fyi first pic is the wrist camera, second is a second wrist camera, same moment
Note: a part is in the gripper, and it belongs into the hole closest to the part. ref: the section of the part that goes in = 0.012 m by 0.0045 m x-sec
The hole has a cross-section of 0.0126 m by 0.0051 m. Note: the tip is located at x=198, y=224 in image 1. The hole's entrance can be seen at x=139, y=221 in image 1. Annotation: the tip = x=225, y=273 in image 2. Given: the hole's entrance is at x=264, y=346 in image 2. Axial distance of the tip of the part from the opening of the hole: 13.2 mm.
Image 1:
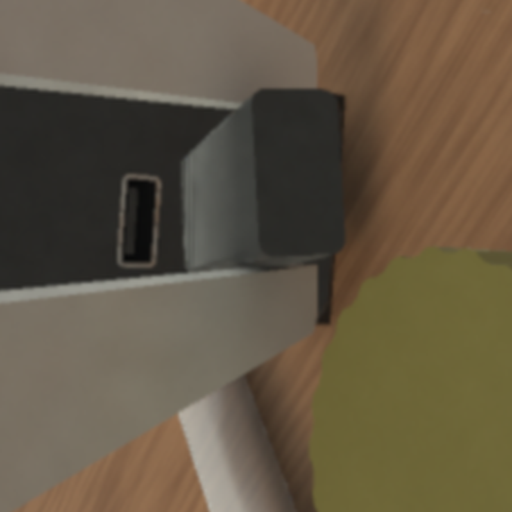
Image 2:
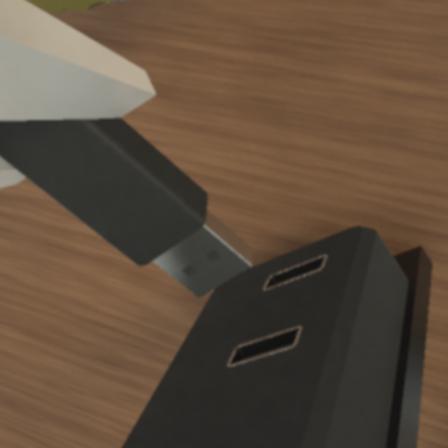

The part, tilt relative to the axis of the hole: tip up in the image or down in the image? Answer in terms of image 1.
down
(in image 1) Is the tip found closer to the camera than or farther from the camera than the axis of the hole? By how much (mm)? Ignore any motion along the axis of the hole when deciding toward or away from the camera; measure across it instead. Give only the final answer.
farther, 3 mm
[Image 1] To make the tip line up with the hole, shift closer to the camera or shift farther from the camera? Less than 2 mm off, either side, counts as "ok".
closer
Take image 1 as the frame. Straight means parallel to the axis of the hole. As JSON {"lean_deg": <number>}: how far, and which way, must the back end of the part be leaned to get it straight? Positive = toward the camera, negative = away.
{"lean_deg": -19}
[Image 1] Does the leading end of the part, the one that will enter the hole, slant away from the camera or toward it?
away
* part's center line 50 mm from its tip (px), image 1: x=297, y=172
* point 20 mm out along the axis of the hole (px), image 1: x=205, y=225
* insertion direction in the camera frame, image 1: [-0.61, -0.03, 0.79]
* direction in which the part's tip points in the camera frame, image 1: [-0.32, 0.09, 0.94]
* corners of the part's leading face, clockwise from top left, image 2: x=200, y=280, x=252, y=247, x=253, y=266, x=198, y=299
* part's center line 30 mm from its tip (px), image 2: x=92, y=163
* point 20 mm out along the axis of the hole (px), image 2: x=198, y=247
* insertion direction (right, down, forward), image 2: [0.55, 0.83, 0.08]
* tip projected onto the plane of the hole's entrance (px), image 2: x=267, y=337
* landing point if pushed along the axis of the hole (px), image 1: x=156, y=221
